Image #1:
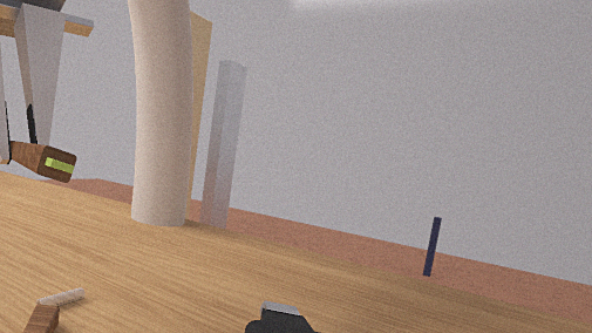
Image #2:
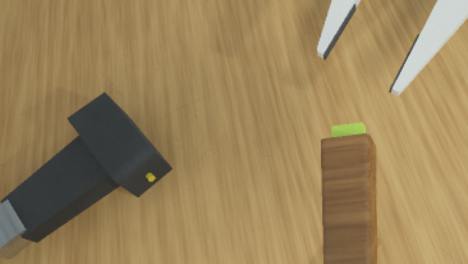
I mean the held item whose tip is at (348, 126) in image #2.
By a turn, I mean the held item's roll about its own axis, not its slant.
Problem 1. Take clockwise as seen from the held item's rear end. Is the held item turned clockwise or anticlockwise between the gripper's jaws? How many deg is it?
anticlockwise, 14.5°

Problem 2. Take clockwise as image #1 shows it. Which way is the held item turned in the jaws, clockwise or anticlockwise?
clockwise

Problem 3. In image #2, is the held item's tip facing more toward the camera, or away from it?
away

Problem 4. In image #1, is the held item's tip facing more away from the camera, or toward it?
toward

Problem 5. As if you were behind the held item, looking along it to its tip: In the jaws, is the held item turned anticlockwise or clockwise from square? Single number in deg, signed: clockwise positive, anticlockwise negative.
-14.5
